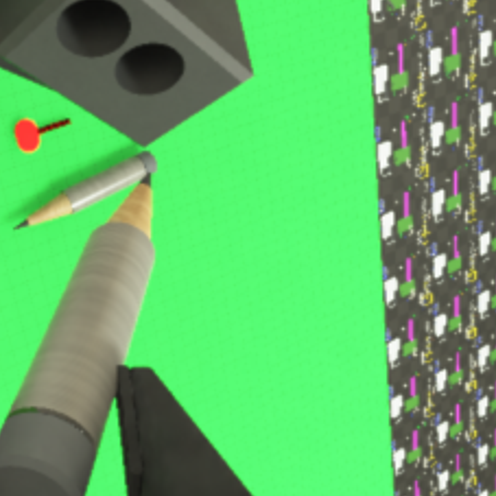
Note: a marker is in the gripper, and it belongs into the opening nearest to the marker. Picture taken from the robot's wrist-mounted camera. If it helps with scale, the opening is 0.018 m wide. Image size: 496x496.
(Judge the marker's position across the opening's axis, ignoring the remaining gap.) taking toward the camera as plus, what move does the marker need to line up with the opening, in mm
+4.9 mm
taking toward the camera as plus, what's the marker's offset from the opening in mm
-4.9 mm
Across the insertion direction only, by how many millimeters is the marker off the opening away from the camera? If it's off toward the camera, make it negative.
+4.9 mm
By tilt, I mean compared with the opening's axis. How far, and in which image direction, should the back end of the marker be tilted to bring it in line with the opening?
12° to the right
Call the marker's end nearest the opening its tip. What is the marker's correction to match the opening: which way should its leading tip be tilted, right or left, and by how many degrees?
Left, 12 degrees
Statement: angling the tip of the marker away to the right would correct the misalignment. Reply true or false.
false
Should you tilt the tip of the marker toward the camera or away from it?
toward
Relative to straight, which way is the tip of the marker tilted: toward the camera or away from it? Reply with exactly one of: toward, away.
away
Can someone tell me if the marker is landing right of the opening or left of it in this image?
It's landing left of it.
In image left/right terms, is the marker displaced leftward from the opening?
Yes
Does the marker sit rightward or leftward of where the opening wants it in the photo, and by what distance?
Leftward, 2.8 mm
